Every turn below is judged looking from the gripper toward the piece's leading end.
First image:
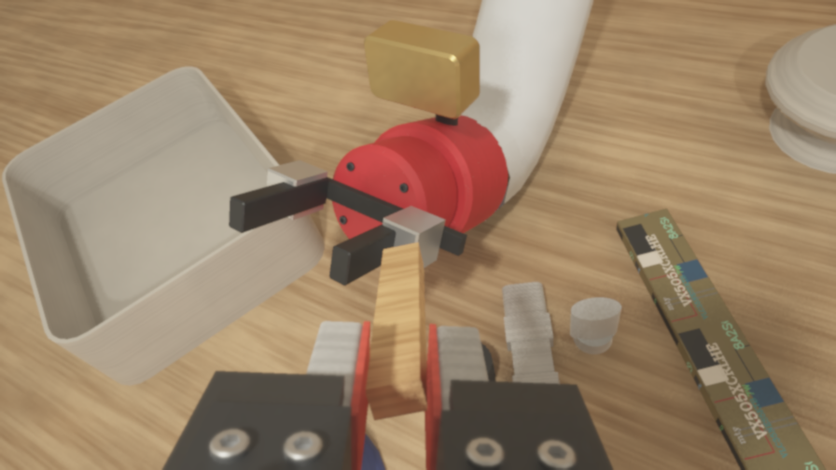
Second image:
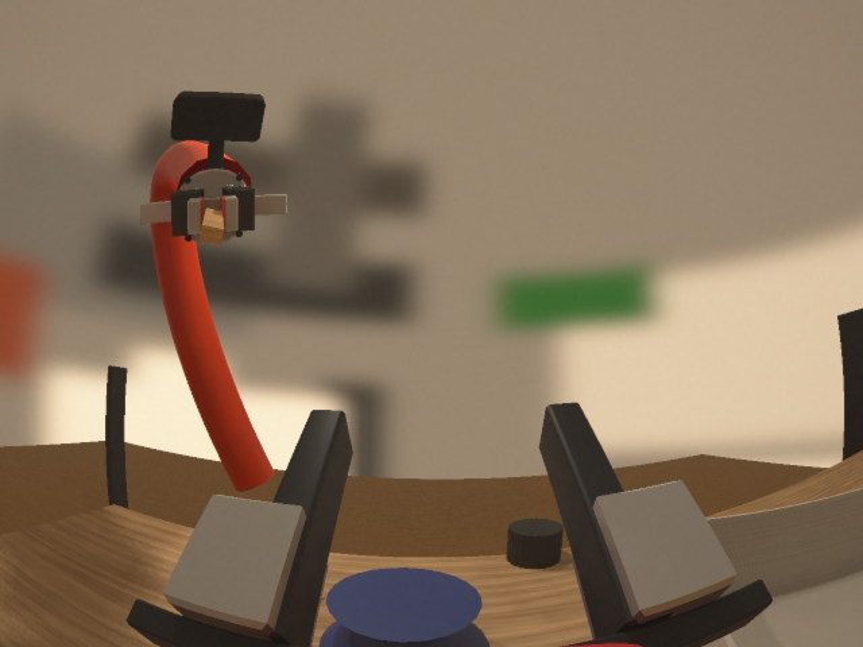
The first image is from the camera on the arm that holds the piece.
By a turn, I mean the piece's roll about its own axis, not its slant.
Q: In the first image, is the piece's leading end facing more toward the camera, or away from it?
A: Away

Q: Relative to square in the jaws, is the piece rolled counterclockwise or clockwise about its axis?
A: Counterclockwise

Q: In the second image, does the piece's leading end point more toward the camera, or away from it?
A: Toward
